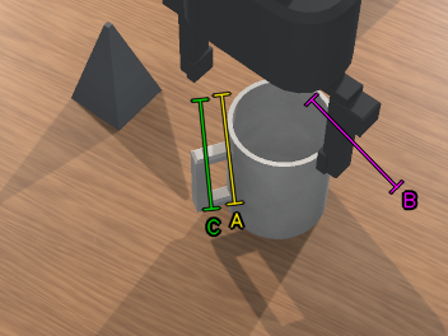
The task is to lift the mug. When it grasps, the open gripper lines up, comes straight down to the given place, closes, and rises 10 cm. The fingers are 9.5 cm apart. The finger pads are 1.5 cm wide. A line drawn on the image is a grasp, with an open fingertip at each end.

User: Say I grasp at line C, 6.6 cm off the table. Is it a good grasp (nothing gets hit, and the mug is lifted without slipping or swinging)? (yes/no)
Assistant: yes
